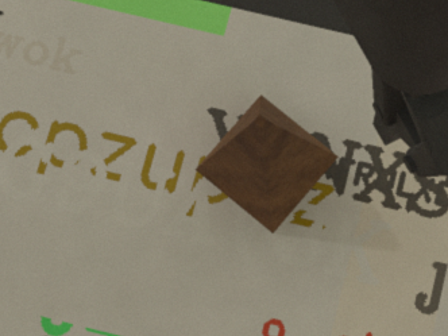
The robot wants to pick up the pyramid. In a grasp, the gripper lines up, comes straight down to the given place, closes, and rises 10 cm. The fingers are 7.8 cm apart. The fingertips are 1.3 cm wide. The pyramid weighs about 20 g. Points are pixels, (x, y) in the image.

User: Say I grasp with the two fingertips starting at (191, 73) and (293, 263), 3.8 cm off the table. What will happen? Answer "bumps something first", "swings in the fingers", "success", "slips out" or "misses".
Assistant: slips out
